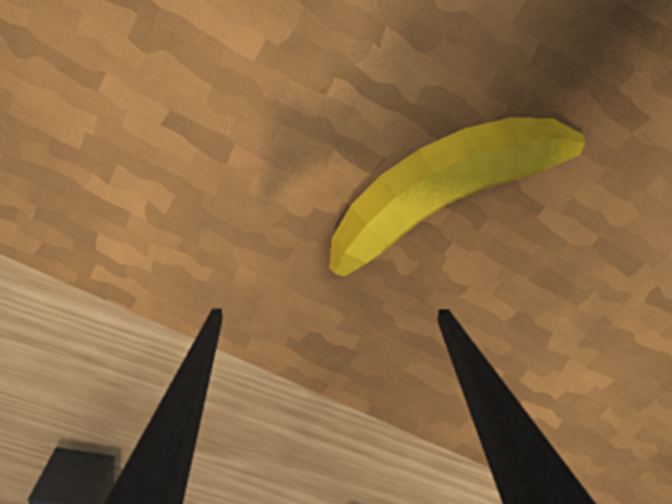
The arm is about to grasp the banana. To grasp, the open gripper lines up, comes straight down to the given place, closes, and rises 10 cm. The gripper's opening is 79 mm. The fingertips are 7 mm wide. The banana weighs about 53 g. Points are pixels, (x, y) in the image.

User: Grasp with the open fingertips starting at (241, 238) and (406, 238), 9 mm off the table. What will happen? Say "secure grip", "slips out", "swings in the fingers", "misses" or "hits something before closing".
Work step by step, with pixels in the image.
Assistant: Way in: clear.
The fingers overlap it by 15 mm from their tips.
They meet a corner or a slope.
That's too steep for friction to hold.
Answer: slips out
